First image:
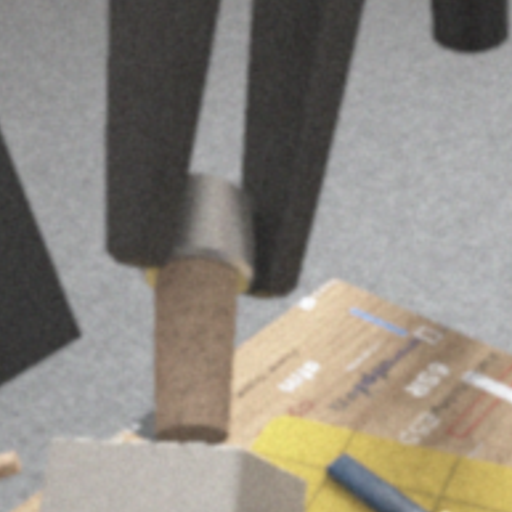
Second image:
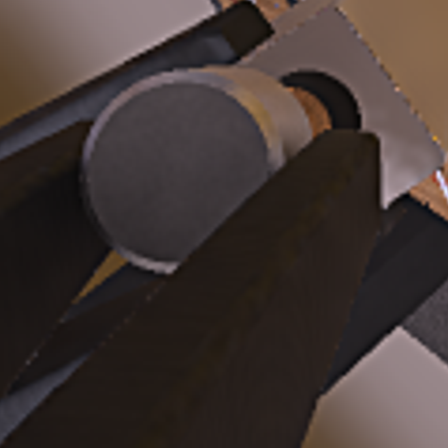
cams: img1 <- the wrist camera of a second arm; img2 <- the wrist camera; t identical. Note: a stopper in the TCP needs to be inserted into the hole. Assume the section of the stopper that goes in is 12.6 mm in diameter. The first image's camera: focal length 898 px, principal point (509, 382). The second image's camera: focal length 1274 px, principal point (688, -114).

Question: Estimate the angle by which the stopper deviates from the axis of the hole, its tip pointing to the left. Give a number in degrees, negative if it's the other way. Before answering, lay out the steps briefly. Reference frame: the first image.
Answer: Tip at (192, 437)
30 mm back along its center line: (197, 266)
If it were straight, that would be at (217, 250)
The difference has a component of 18.5 px to the left
At about 6.57 px/mm, that's 18.5 / 6.57 = 2.8 mm
Its tail end leans asin(2.8 / 30) = 5° that way, so its tip points to the right
Answer: -5

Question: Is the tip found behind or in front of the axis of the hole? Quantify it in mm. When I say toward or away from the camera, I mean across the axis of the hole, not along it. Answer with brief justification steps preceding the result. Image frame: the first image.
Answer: The first image: tip at (192, 437), hole at (197, 468)
The second image: tip at (286, 132), hole at (308, 120)
Let g be the gap along the axis, d the offset away from the first image's camera, and s the offset to the right in the first image
s ≈ -1.3 mm
In the first image it looks 4.6 mm out along the axis: 0.99 g - 0.11 d = 4.6
In the second image it looks 2.6 mm out along the axis: 0.38 g - 0.92 d - 0.07 s = 2.6
Solving: g = 4.6 mm, d = -0.8 mm
Answer: In front, 0.8 mm

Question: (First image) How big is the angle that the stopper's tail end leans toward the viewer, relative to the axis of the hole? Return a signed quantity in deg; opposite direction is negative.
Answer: -13
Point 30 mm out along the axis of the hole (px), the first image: (222, 280)
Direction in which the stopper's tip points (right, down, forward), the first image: [0.12, 0.91, -0.40]
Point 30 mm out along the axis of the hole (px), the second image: (233, 214)
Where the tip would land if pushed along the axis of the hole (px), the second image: (296, 120)
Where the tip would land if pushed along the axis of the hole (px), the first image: (188, 466)

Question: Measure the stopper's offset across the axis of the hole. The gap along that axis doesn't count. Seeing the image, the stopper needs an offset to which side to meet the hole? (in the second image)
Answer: The right

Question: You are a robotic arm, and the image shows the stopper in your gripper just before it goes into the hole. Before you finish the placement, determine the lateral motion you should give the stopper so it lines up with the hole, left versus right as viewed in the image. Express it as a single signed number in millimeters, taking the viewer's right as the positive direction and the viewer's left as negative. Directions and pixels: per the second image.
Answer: +1.6 mm
